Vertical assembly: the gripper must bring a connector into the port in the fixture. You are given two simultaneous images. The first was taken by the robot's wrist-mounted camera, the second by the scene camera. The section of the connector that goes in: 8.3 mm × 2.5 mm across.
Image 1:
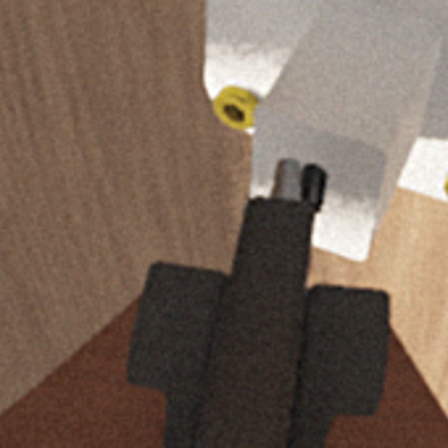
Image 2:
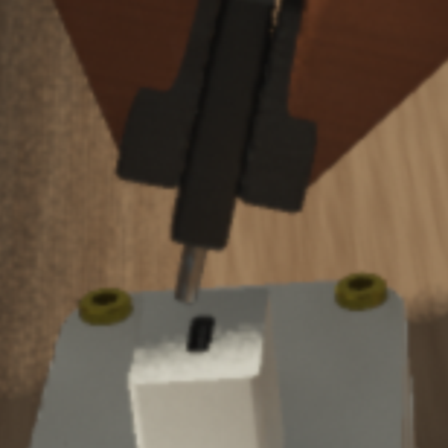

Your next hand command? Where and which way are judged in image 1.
Tilt the connector's back end 14° left and 13° away from the camera, pivoting on its leading end. Twist it 2° clockwise, as seen from its back end. Shift the connector 2 mm right and 3 mm away from the camera. Then slide it straight in.
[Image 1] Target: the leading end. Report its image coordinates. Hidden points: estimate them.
(287, 187)
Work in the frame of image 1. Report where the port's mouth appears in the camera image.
(312, 189)
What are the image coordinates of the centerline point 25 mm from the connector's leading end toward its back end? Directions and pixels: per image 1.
(251, 399)
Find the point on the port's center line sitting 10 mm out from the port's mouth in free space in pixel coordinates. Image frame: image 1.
(272, 262)
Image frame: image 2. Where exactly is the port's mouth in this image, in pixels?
(200, 334)
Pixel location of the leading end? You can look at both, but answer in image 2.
(186, 291)
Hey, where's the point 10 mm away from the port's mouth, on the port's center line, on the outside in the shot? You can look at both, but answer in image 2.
(191, 252)
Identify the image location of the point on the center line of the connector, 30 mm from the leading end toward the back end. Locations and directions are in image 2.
(242, 30)
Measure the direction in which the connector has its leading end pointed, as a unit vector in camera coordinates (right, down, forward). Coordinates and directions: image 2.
[-0.24, 0.94, 0.25]
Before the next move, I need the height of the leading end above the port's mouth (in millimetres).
3 mm
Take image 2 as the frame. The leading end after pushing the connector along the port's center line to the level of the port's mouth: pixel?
(189, 318)
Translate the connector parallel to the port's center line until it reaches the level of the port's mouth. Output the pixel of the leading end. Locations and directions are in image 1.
(301, 163)
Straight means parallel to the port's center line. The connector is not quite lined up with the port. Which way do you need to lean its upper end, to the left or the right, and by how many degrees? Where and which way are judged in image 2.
To the left, 18°
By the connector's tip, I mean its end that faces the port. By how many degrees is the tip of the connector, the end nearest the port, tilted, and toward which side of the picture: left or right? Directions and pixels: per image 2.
18° to the left
